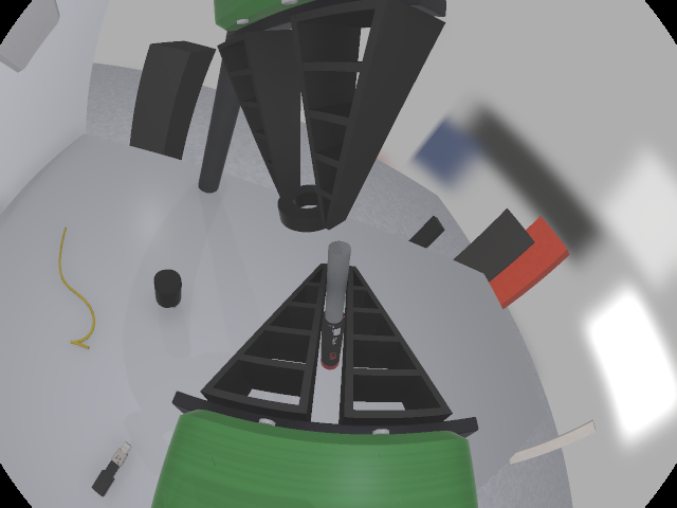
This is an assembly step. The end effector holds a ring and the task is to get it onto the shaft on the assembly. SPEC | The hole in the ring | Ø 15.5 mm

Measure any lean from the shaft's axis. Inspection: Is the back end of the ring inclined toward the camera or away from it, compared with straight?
The back end is inclined 6° toward the camera.

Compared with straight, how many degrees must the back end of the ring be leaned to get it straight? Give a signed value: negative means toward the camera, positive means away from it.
+6°

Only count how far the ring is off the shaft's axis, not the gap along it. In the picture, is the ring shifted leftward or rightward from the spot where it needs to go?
It's shifted leftward.

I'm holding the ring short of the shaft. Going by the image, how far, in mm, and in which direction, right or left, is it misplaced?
16.2 mm, left

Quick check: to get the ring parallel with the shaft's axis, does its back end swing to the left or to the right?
right

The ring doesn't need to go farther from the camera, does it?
No, it doesn't.

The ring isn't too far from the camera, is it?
Yes, it is.
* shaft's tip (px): (339, 247)
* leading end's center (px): (309, 213)
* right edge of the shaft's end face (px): (351, 248)
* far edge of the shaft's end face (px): (339, 240)
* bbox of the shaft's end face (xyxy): [328, 240, 351, 255]
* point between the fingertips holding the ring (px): (310, 208)
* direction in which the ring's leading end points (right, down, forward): [0.00, 0.70, 0.71]
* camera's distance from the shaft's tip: 12.4 cm
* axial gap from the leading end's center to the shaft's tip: 9.1 mm
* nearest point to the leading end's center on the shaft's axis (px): (341, 232)
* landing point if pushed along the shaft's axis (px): (309, 227)
